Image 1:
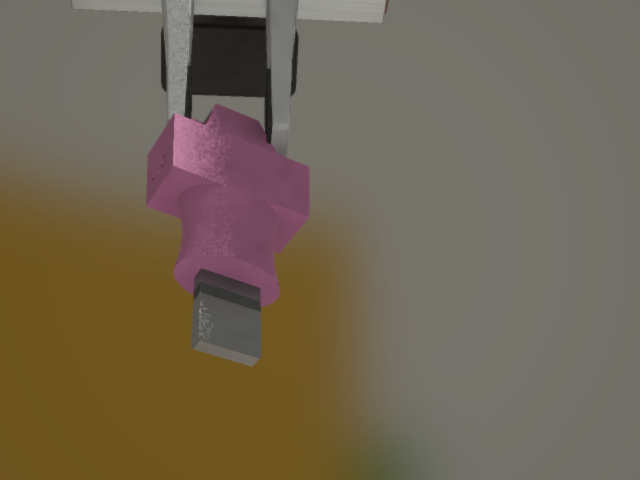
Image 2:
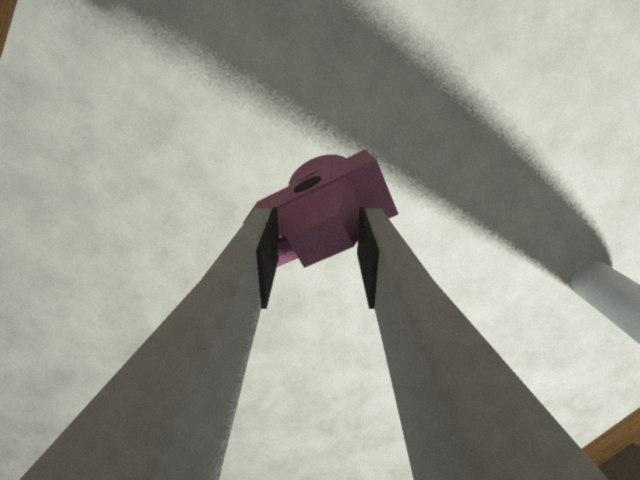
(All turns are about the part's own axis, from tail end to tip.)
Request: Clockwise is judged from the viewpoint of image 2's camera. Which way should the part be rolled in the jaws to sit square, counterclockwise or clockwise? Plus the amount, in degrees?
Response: clockwise, 26 deg
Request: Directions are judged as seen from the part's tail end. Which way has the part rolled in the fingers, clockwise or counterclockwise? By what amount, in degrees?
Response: counterclockwise, 26 deg
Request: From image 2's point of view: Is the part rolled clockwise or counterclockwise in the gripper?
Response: counterclockwise
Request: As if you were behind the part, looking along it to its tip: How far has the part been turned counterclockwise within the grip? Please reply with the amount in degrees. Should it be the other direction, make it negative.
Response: 26
